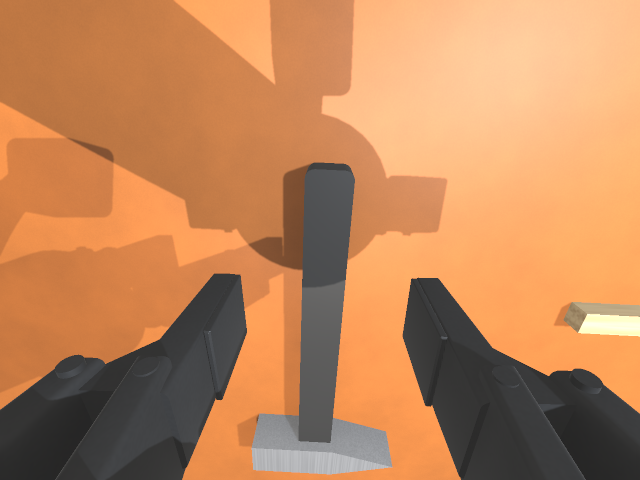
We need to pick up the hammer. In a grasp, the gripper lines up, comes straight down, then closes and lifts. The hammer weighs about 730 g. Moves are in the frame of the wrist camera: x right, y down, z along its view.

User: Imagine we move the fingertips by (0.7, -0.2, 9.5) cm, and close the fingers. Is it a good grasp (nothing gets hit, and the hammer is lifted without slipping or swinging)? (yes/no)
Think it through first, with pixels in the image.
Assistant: Open fingertips: (292, 269) and (375, 271)
Their height above the table: 1.0 cm
Way in: clear.
The fingers overlap it by 1.3 cm from their tips.
Width at the pads: 2.8 cm
Once gripped, the pads press on it head-on.
Weight: about 730 g
Center of mass: (310, 432), 15.8 cm horizontally from the middle of where it's gripped
That's more twist than the pads can resist.
Answer: no

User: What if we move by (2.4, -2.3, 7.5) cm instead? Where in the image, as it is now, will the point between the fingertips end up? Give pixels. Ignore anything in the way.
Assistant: (363, 239)

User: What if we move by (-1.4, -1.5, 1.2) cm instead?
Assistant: (288, 258)

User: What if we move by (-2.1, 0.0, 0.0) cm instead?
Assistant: (264, 306)

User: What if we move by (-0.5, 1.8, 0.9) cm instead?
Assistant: (311, 349)
